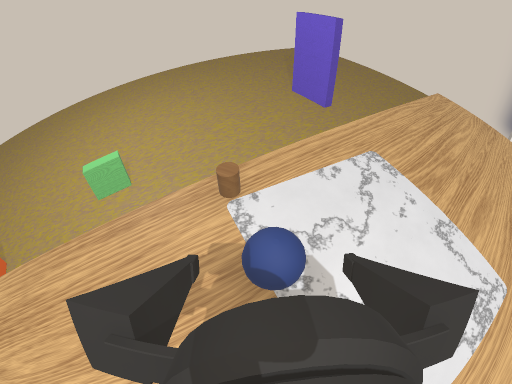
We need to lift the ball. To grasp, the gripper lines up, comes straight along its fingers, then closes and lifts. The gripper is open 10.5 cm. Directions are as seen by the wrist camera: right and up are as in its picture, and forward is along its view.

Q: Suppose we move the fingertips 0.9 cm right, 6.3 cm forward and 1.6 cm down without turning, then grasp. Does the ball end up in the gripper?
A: Yes.

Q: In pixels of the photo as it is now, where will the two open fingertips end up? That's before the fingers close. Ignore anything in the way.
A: (223, 261) and (329, 259)

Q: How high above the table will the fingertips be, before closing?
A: 2.6 cm

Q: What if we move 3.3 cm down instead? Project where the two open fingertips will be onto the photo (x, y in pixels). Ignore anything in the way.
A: (201, 304) and (339, 302)

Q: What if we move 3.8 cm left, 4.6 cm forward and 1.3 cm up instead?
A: (170, 234) and (285, 235)

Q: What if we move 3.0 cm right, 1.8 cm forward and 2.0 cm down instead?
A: (242, 281) and (366, 275)

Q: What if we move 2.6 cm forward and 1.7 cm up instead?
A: (205, 235) and (333, 234)

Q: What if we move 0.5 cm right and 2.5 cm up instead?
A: (204, 231) and (351, 230)

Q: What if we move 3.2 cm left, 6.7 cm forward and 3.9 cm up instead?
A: (183, 204) and (289, 205)

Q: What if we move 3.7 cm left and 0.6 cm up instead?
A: (152, 253) and (295, 257)
